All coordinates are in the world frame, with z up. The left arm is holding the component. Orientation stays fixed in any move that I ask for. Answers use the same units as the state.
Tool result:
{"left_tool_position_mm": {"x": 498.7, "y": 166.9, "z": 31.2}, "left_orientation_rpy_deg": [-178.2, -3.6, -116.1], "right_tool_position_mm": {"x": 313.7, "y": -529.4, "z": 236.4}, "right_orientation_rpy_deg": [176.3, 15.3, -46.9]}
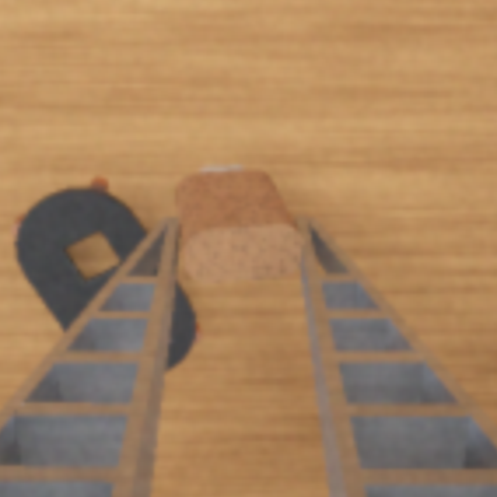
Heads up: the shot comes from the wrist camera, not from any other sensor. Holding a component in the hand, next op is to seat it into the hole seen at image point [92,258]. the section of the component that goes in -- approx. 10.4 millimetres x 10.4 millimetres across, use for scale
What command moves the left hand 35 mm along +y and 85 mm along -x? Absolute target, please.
{"x": 413.7, "y": 201.9, "z": 31.2}
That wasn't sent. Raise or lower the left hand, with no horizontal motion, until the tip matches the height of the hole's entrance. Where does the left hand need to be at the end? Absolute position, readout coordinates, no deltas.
{"x": 498.7, "y": 166.9, "z": 28.4}
